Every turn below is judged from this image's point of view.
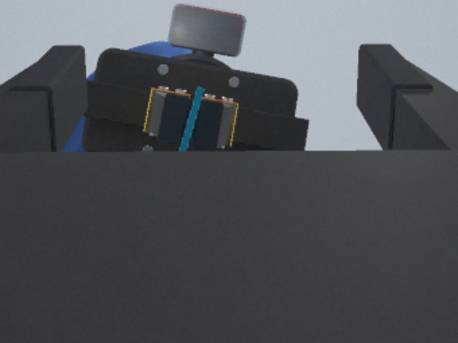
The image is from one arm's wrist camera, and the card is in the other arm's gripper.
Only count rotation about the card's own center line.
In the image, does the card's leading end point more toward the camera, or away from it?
Toward
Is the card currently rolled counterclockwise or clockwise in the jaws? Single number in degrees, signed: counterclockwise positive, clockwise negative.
-6
